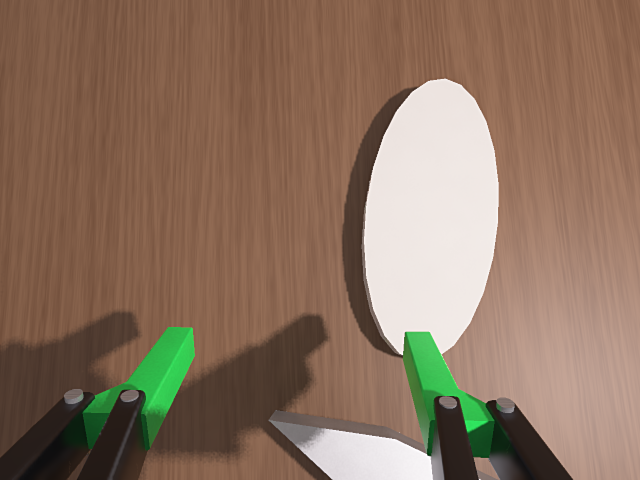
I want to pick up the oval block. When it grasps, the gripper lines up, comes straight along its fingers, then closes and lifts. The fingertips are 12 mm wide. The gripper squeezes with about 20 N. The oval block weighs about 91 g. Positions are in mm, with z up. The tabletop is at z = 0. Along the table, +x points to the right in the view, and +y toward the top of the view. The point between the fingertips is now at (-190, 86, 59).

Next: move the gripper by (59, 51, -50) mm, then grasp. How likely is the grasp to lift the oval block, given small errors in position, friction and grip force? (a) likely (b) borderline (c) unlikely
a

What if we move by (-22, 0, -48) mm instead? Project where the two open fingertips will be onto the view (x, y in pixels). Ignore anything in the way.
(171, 341) and (336, 344)

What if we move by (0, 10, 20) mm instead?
(179, 311) and (412, 315)

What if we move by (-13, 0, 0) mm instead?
(156, 342) and (365, 345)

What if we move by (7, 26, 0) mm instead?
(216, 270) and (420, 273)

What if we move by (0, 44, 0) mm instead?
(199, 221) and (399, 224)

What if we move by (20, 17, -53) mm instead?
(267, 303) and (427, 306)
